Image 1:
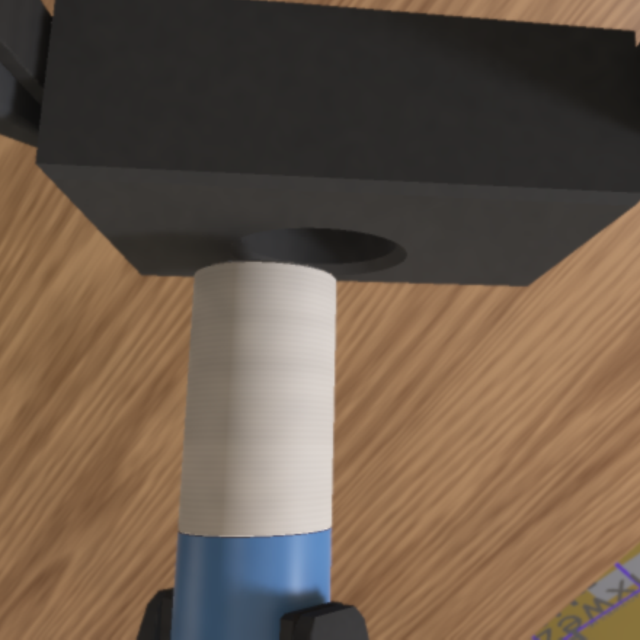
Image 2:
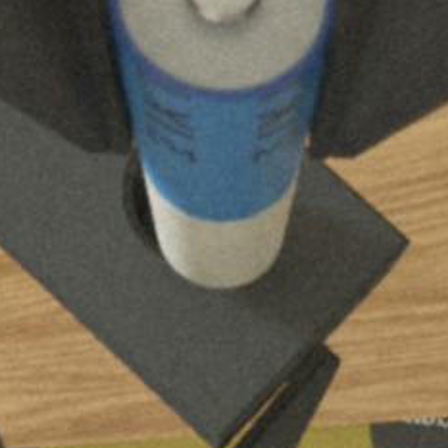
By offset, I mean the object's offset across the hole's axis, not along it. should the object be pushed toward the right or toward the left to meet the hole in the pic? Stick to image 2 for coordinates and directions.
toward the left
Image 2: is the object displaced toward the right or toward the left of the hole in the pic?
toward the right
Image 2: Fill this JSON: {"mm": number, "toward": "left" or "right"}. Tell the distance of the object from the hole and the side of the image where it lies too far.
{"mm": 2.0, "toward": "right"}
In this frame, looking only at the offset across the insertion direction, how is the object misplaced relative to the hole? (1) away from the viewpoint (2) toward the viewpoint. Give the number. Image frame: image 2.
2
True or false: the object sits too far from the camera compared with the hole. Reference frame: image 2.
False
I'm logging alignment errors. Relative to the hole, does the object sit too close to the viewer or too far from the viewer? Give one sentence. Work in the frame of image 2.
It sits too close to the viewer.
